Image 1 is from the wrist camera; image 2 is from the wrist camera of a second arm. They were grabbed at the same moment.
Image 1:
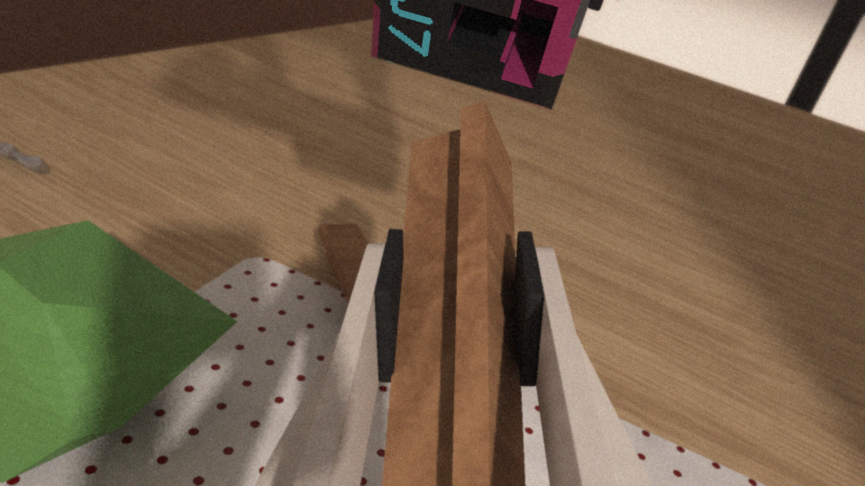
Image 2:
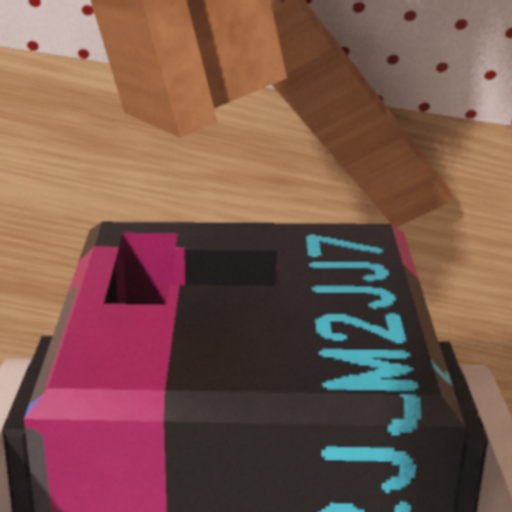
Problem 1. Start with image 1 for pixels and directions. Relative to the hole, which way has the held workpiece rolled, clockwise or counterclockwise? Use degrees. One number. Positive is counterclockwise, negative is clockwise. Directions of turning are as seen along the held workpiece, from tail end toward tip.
29
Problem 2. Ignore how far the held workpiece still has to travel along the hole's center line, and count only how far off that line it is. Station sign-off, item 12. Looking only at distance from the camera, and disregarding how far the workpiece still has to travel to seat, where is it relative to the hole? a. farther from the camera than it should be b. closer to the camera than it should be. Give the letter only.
a
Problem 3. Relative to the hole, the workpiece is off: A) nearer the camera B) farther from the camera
B
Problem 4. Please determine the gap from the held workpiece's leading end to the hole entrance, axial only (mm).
15 mm
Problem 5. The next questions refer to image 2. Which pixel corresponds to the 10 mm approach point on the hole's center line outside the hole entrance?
(194, 184)
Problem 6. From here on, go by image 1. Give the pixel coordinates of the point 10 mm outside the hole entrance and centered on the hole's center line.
(485, 67)
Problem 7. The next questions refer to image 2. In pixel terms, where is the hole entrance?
(195, 266)
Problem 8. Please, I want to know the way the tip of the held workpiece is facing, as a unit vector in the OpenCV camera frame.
[0.26, 0.82, 0.50]
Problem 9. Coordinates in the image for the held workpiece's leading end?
(212, 99)
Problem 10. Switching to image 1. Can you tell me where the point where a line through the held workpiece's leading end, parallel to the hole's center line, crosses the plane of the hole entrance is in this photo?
(476, 98)
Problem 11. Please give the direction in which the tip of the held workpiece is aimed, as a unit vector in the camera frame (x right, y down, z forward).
[0.04, -0.79, 0.61]
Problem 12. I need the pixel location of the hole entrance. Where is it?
(497, 36)
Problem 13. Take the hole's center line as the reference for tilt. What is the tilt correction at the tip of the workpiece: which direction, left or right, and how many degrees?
Right, 14°
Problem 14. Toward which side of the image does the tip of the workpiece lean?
Left
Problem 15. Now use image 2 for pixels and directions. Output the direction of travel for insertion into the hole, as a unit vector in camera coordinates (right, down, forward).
[0.01, 0.85, 0.52]
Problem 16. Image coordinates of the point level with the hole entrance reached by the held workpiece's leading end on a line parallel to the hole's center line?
(212, 212)
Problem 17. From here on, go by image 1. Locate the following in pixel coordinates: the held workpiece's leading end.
(458, 144)
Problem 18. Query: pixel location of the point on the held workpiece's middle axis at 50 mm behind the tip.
(452, 371)
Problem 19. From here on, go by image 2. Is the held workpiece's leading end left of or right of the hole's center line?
right
